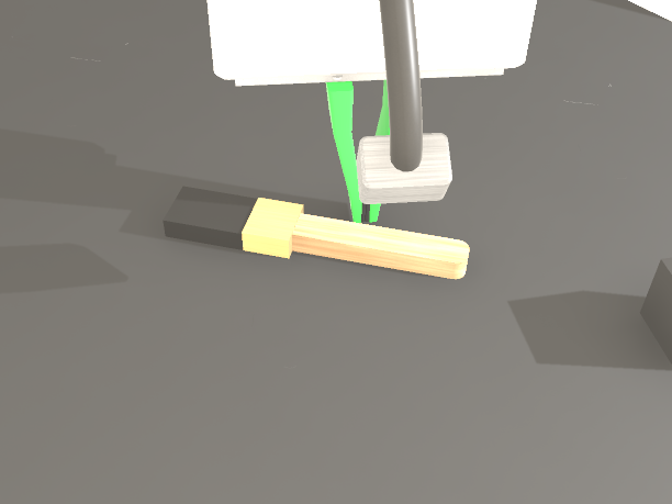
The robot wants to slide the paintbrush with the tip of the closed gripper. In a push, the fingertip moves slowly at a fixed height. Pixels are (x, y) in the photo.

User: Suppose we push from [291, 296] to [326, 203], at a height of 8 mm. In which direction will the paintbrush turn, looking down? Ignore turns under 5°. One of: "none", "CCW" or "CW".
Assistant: CCW

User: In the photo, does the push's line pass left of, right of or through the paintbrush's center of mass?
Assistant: Right of it

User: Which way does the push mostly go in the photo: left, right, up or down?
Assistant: up
